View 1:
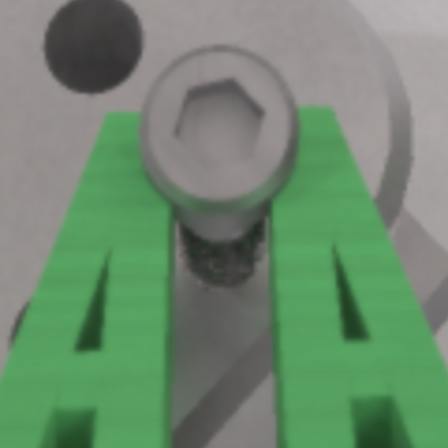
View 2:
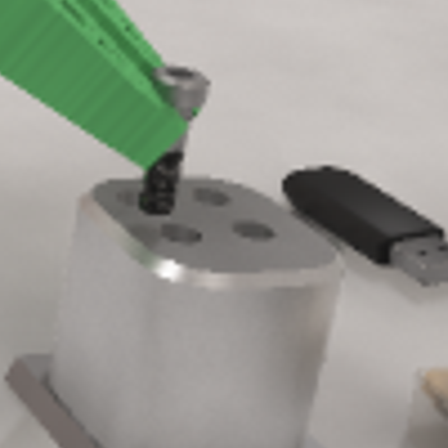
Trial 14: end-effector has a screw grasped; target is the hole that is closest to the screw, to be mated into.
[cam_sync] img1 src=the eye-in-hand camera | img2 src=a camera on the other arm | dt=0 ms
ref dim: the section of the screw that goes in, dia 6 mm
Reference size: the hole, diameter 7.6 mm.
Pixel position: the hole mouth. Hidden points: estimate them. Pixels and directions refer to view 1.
(219, 186)
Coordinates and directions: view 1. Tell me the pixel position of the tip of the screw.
(221, 244)
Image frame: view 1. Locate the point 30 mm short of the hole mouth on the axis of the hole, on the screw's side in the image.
(217, 17)
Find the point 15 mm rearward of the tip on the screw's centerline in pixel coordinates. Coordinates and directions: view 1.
(220, 171)
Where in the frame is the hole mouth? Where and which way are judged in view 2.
(178, 233)
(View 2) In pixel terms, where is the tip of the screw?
(155, 210)
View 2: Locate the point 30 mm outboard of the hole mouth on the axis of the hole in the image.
(213, 56)
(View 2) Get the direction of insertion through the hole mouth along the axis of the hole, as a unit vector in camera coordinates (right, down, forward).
[-0.15, 0.93, 0.33]
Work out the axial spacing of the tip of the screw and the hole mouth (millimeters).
2.8 mm
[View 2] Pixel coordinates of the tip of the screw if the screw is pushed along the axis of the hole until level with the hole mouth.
(152, 226)
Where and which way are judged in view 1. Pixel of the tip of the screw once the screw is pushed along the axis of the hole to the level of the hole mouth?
(221, 256)
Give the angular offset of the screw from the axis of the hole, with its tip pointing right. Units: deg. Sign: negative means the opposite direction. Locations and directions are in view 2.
0
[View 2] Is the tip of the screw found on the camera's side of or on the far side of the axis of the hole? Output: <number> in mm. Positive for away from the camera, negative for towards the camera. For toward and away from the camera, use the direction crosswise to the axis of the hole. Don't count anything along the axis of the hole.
0.6
